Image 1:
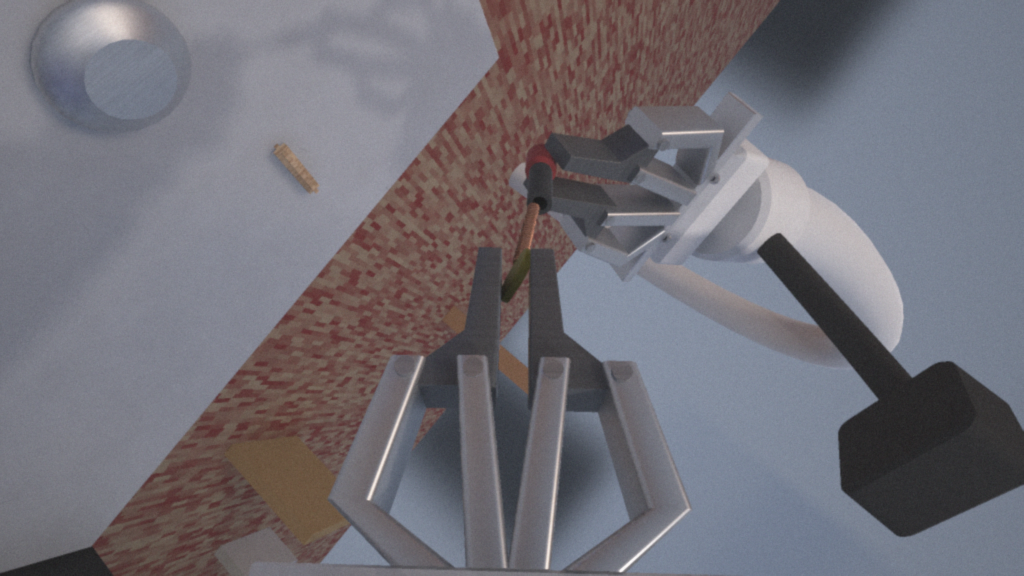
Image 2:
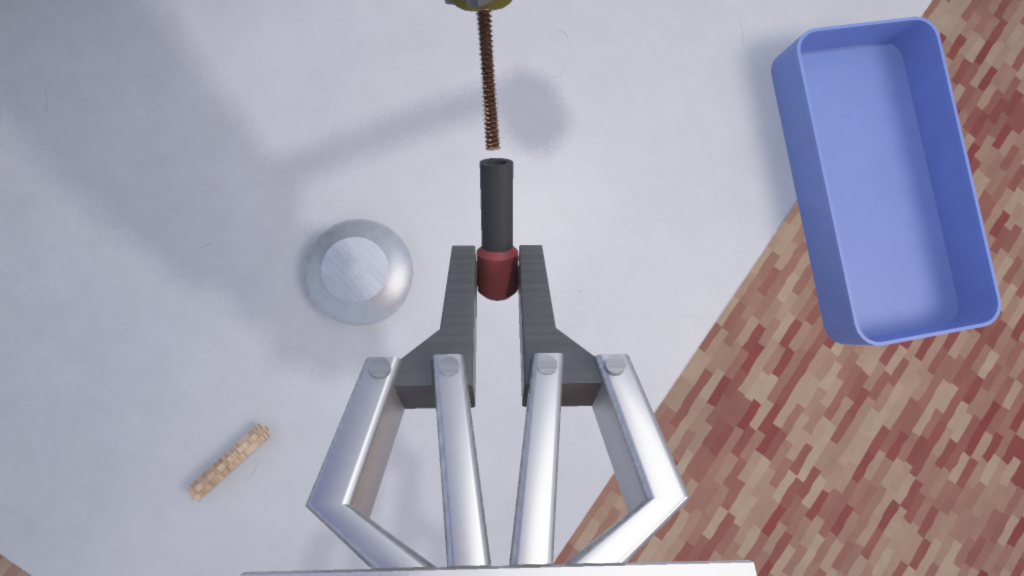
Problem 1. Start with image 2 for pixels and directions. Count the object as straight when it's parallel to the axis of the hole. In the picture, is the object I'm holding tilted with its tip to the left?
No
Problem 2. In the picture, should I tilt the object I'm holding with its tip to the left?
Yes
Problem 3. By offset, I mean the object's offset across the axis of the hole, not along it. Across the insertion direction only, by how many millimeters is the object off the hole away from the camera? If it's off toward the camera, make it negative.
+1.6 mm
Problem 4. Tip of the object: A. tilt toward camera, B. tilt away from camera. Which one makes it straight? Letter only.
B
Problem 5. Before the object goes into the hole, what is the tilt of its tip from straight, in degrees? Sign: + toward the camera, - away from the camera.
+5°
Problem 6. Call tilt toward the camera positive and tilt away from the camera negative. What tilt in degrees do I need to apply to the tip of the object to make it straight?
-5°
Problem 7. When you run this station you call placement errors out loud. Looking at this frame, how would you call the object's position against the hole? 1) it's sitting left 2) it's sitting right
1
